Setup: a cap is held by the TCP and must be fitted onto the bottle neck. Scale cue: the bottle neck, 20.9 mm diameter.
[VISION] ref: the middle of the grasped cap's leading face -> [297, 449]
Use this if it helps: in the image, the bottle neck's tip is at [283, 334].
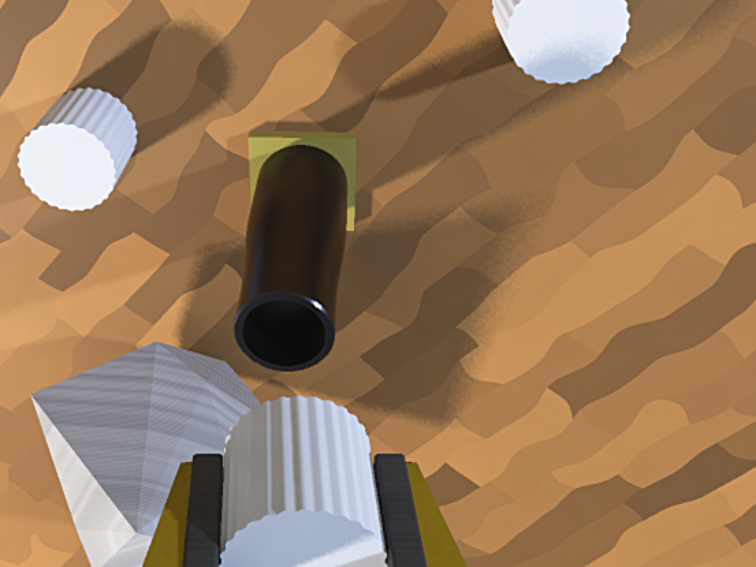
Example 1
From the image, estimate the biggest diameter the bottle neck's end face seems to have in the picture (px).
98 px

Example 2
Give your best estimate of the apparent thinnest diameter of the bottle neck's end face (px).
76 px

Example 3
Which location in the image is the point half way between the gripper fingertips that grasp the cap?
[298, 475]

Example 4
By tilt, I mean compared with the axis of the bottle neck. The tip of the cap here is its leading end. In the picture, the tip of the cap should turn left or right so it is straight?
right

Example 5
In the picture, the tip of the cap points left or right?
left

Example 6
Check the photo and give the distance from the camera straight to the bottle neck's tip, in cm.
16.7 cm

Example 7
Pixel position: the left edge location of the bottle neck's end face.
[235, 328]

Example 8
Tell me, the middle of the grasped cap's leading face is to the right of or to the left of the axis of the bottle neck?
right

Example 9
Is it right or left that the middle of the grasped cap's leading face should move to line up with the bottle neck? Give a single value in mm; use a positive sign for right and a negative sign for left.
-5

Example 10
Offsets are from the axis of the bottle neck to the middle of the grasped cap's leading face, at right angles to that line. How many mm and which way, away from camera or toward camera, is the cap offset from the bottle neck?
2 mm away from the camera.

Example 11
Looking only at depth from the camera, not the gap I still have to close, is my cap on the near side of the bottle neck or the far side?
It's on the far side.

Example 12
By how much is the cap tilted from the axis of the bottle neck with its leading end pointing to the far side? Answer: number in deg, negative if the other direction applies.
1

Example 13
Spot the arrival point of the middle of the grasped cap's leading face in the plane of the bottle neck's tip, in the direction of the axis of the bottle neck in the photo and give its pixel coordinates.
[306, 342]

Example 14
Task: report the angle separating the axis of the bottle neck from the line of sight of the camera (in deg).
40 deg

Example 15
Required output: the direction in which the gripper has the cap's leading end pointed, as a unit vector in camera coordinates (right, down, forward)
[0.00, -0.46, 0.89]
